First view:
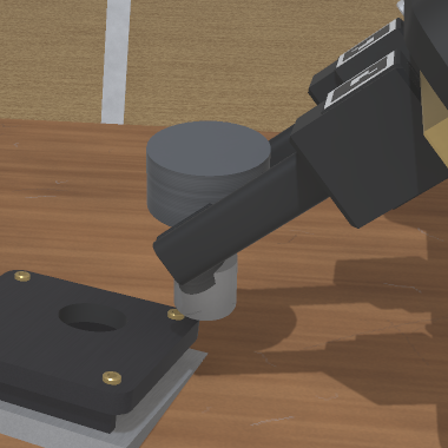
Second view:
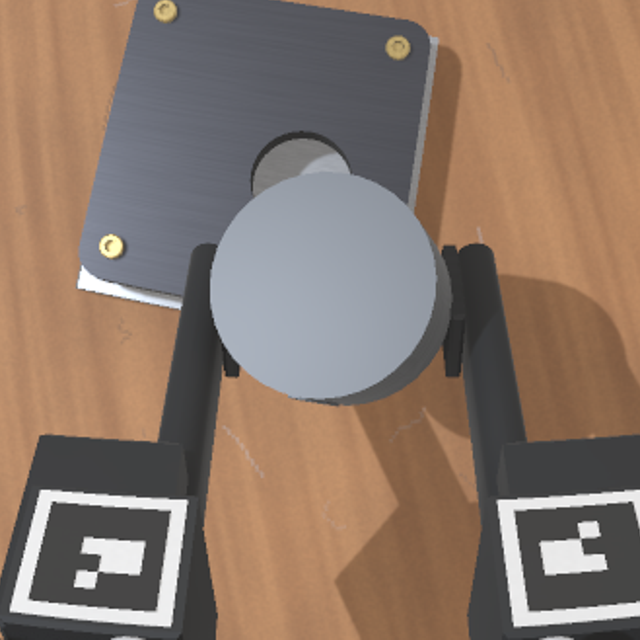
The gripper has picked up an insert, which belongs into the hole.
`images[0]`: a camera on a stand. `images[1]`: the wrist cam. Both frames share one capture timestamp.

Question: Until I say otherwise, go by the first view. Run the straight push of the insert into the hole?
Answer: No. Tilt the insert's rear end 5° right and 12° to the far side, pivoting on its tip. Move the insert 26.3 mm left and 9.6 mm to the near side. Then guide it straight in.
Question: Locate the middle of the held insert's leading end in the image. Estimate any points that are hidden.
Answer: (204, 303)
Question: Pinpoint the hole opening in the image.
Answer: (92, 317)
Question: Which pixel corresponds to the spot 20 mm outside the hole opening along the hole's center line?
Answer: (99, 239)
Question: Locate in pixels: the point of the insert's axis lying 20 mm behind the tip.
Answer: (206, 233)
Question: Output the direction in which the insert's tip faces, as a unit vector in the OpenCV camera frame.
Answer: [0.09, 0.87, 0.48]
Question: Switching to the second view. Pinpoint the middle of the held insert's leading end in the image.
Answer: (387, 328)
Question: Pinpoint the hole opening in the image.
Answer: (301, 180)
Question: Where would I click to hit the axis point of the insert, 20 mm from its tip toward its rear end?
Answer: (360, 310)
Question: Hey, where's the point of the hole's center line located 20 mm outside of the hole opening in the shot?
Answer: (296, 151)
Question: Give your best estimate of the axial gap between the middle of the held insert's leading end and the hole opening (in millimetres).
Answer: 2.9
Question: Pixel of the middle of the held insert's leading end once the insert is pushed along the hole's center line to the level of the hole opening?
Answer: (386, 329)
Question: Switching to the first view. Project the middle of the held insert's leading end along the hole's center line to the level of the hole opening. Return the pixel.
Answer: (203, 314)
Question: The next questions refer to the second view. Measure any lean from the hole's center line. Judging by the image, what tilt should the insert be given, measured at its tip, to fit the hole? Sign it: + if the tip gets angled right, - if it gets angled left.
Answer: -13°
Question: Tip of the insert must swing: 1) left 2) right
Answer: 1
